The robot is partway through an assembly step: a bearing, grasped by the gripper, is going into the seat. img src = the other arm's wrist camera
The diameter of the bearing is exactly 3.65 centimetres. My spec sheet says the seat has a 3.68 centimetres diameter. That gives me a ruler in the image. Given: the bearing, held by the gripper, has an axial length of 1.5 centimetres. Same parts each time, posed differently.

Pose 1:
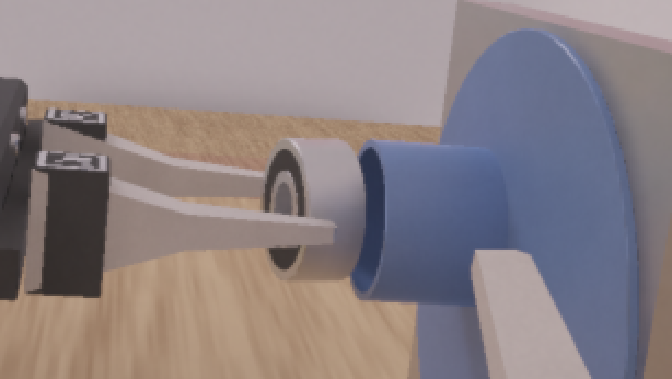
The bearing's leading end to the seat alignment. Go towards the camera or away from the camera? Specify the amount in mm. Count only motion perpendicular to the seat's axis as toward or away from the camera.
towards, 8.2 mm
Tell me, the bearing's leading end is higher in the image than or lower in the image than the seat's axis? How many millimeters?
higher, 2.0 mm

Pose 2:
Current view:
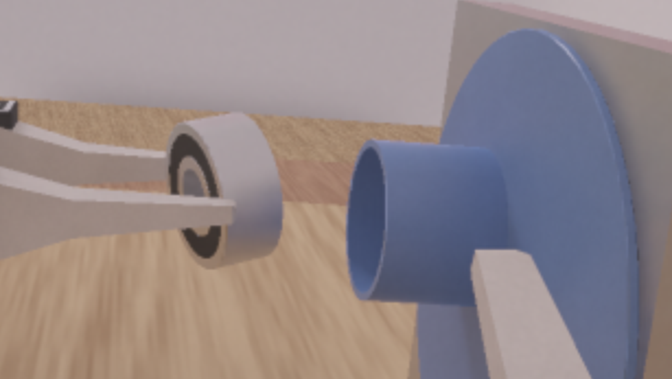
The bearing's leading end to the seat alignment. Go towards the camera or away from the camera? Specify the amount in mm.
away, 1.6 mm
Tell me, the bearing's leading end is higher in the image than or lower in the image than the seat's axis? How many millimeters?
higher, 6.7 mm

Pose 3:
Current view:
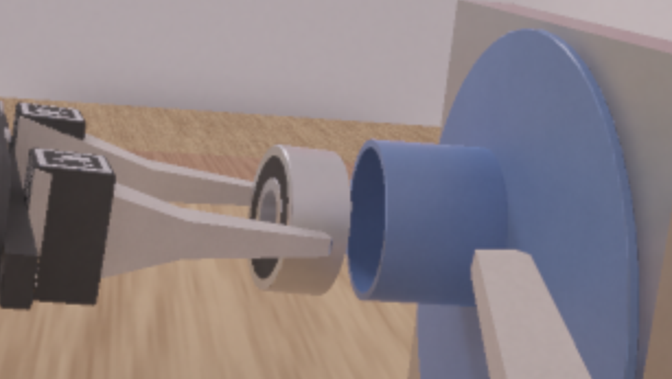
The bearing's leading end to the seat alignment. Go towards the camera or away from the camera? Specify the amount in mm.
towards, 1.5 mm
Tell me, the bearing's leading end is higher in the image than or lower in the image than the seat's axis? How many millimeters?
lower, 1.5 mm

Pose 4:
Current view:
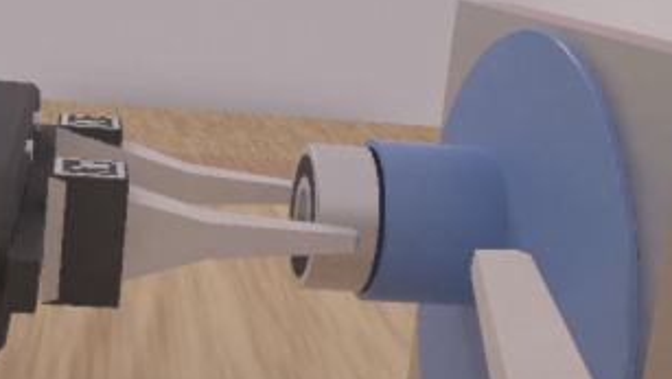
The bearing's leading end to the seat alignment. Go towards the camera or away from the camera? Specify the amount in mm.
0.0 mm
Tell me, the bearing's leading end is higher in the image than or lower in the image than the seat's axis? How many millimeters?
0.0 mm

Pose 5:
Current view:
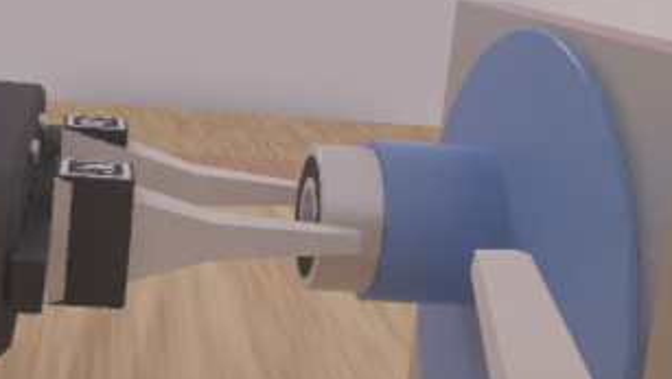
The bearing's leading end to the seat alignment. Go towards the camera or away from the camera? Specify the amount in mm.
away, 0.1 mm
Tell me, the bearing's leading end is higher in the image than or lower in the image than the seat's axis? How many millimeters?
lower, 0.1 mm
